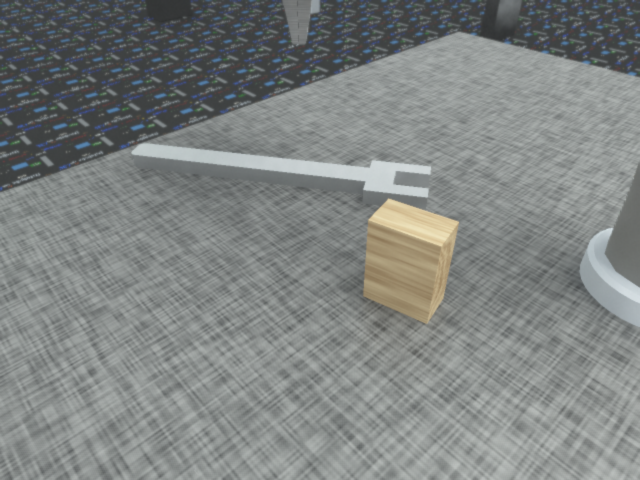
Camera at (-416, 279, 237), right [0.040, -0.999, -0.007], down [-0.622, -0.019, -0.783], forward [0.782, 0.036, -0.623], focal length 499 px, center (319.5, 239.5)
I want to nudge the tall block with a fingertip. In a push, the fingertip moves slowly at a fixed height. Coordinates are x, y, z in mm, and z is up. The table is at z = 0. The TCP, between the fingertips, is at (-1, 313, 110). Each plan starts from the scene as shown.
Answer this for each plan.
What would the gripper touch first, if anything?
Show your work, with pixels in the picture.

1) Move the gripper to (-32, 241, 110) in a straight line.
Path of the gripper's tip: (299, 42) to (392, 56)
Height above the table: 110 mm to 110 mm
Nothing is in the way.
Answer: Nothing

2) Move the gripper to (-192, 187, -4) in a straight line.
Path of the gripper's tip: (299, 42) to (480, 318)
Height above the table: 110 mm to -4 mm
After 210 mm, a finger hits the tall block at (432, 213).
Answer: The tall block

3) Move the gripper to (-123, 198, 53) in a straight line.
Path of the gripper's tip: (299, 42) to (458, 185)
Height above the table: 110 mm to 53 mm
Nothing is in the way.
Answer: Nothing

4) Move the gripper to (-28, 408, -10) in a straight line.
Path of the gripper's tip: (299, 42) to (200, 185)
Height above the table: 110 mm to -10 mm
After 126 mm, a finger hits the wrench at (222, 157).
Answer: The wrench

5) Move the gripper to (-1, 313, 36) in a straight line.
Path of the gripper's tip: (299, 42) to (302, 126)
Height above the table: 110 mm to 36 mm
Nothing is in the way.
Answer: Nothing
